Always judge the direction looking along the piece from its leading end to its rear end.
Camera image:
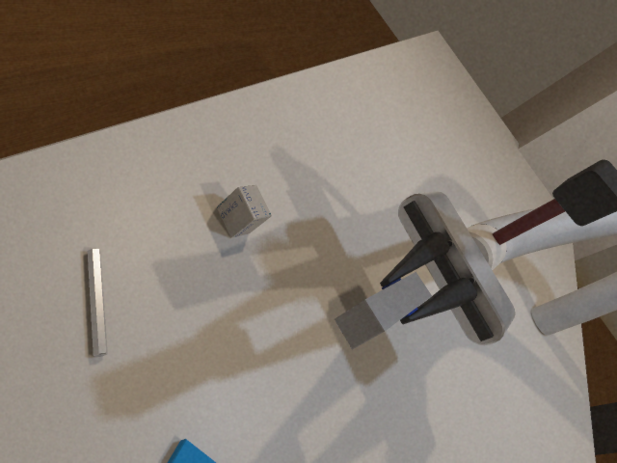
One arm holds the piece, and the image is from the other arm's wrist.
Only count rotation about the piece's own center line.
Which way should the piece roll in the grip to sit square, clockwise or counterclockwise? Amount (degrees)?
4.5 degrees clockwise
